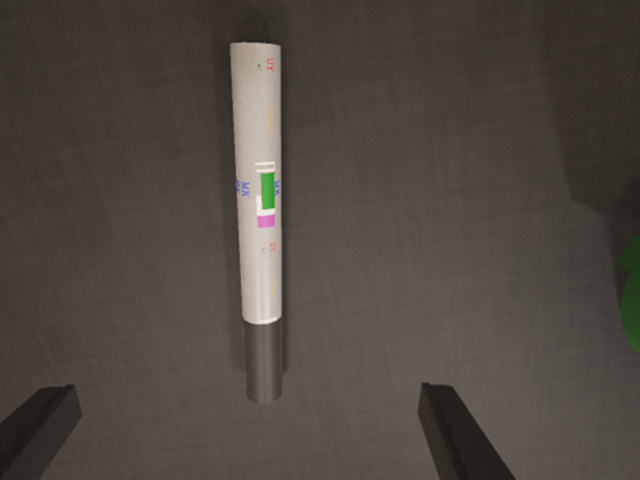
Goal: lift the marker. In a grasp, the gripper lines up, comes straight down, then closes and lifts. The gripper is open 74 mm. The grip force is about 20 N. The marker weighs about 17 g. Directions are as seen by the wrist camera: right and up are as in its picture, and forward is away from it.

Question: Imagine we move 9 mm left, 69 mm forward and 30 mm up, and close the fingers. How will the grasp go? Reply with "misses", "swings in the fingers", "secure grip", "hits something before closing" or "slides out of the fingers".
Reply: secure grip
